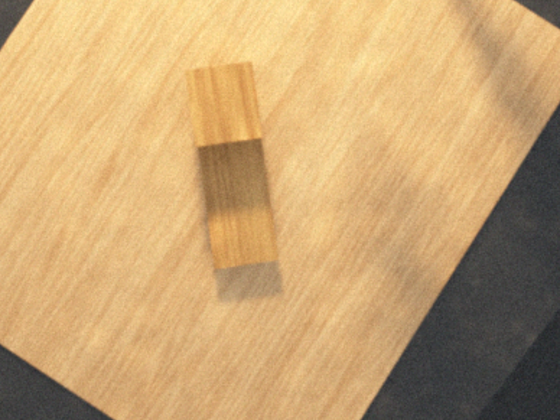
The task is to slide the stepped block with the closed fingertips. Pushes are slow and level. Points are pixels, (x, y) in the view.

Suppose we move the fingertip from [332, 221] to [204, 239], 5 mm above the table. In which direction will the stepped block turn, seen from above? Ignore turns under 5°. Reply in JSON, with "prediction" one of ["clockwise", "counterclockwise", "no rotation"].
{"prediction": "clockwise"}

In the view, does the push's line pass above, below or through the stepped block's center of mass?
Below it
